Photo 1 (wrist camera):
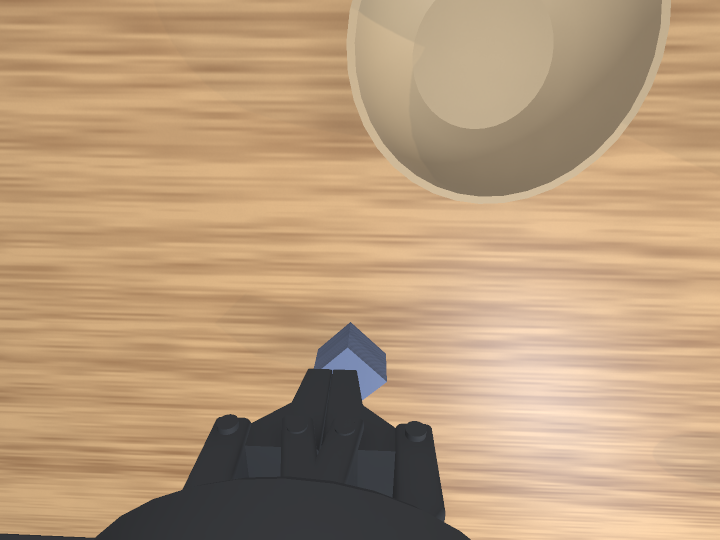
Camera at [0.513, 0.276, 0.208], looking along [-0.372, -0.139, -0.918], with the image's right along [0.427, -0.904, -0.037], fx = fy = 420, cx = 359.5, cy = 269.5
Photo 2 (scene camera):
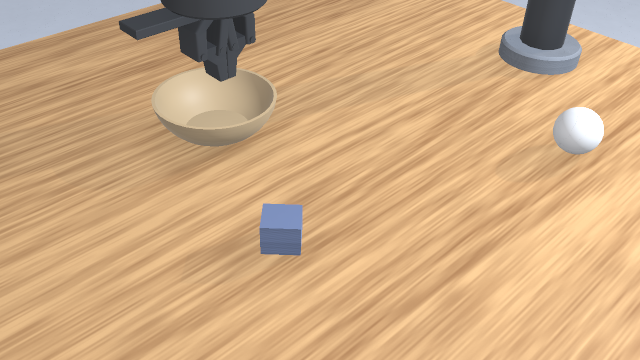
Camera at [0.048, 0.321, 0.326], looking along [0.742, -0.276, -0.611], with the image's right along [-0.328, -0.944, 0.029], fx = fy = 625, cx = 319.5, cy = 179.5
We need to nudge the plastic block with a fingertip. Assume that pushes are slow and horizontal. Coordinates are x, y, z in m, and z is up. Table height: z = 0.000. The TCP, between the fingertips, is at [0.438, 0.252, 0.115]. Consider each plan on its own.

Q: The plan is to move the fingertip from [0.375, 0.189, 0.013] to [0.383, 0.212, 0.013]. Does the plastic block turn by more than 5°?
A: Yes

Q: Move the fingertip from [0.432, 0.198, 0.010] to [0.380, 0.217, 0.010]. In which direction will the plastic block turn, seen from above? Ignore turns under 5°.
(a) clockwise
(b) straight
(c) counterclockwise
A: a

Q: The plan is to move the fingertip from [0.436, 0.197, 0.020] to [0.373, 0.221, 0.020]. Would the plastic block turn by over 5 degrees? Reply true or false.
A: true

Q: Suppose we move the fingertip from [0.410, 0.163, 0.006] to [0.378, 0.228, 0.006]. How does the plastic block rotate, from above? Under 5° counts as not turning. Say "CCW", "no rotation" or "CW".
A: CW

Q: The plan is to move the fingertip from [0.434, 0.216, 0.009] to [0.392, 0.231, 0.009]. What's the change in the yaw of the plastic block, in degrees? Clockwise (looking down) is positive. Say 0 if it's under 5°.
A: -45

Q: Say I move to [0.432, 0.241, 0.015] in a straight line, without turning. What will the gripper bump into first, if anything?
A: Nothing

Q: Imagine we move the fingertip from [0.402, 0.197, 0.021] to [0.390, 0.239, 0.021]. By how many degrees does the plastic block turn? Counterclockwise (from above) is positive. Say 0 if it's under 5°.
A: 26

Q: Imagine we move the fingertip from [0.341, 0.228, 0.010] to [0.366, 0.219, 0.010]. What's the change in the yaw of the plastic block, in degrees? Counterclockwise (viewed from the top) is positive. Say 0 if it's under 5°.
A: 45

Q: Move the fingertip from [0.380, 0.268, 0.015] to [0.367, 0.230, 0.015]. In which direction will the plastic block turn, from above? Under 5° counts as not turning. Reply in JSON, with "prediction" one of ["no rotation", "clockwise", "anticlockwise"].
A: {"prediction": "anticlockwise"}
